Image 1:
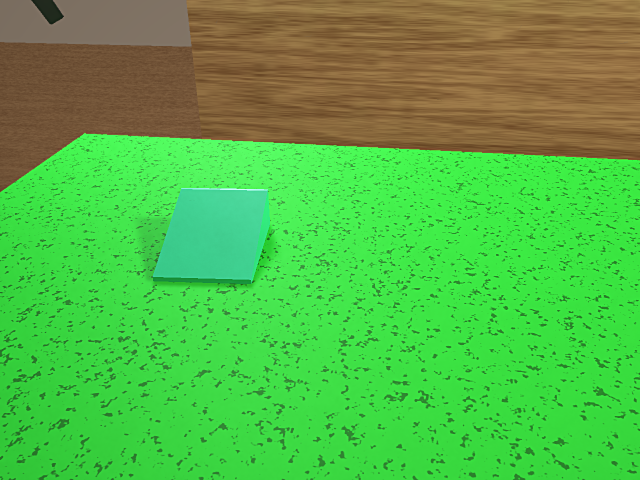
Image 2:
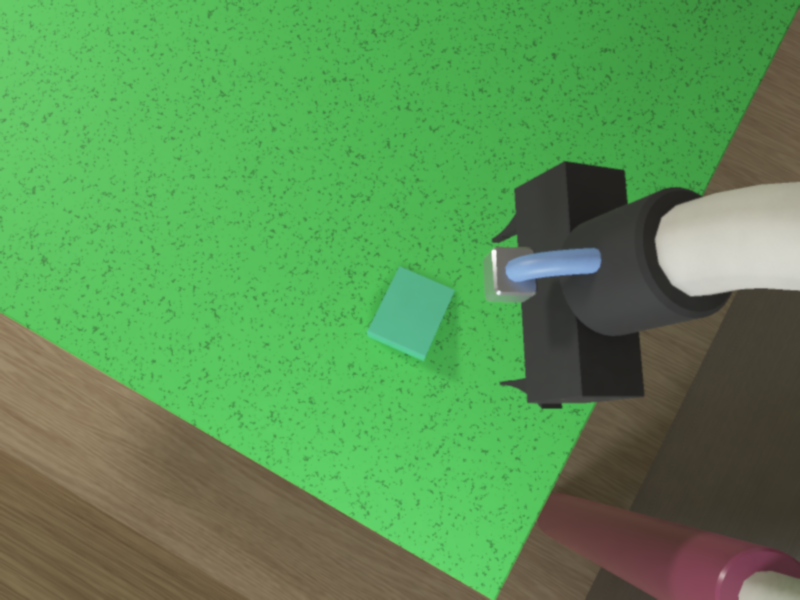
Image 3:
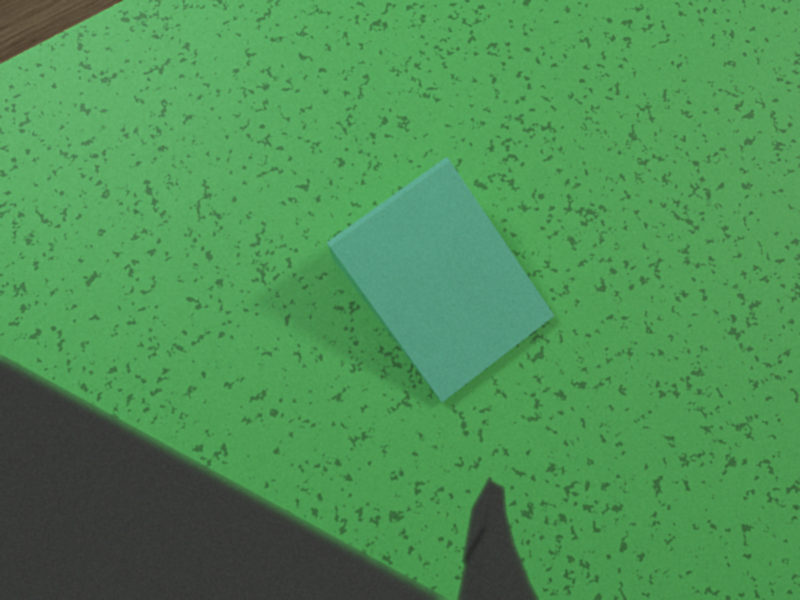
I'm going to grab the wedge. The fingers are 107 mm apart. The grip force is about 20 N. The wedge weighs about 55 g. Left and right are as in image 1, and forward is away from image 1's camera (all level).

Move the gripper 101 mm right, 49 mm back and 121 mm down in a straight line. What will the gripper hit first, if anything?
Nothing
